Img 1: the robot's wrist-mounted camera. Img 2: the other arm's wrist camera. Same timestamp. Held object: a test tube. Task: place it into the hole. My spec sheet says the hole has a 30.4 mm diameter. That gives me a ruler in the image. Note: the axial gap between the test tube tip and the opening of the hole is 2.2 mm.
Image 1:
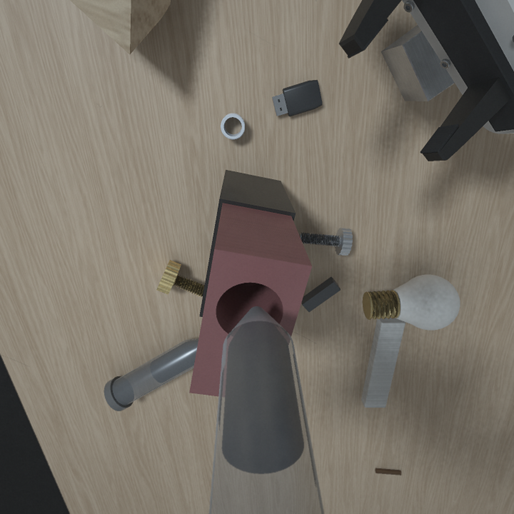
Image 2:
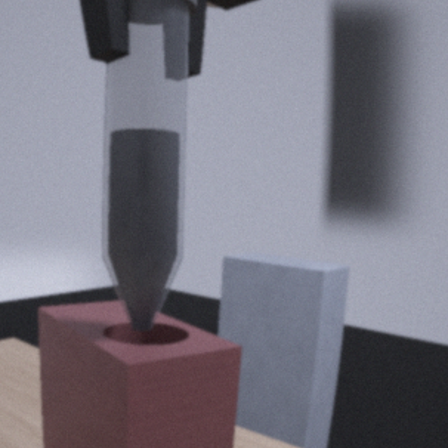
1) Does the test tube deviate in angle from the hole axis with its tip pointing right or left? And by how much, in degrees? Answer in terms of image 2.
1 deg right
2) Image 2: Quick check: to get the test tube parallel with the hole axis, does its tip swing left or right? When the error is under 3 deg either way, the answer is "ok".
ok
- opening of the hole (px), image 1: (249, 312)
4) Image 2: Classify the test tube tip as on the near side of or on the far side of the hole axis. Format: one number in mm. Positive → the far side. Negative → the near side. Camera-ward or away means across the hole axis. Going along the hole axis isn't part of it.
-3
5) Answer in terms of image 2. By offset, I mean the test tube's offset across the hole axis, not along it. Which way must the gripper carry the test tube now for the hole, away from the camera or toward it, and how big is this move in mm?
Away from the camera, 3 mm.
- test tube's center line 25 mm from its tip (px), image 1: (258, 350)
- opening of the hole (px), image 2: (146, 332)
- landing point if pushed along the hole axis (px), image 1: (256, 310)
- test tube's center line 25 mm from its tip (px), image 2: (142, 255)
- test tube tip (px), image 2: (141, 328)
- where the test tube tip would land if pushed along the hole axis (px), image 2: (141, 335)
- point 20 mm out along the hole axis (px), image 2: (147, 276)
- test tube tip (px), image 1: (256, 312)
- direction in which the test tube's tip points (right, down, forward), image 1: [-0.03, -0.44, 0.90]
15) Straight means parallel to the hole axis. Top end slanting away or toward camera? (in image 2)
away
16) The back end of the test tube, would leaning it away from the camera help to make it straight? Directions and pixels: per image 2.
No
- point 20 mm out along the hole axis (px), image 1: (250, 339)
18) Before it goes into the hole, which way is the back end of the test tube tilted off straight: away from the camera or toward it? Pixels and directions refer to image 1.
The back end is tilted 2° away from the camera.
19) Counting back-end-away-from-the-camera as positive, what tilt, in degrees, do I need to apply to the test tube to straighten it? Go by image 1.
-2 degrees
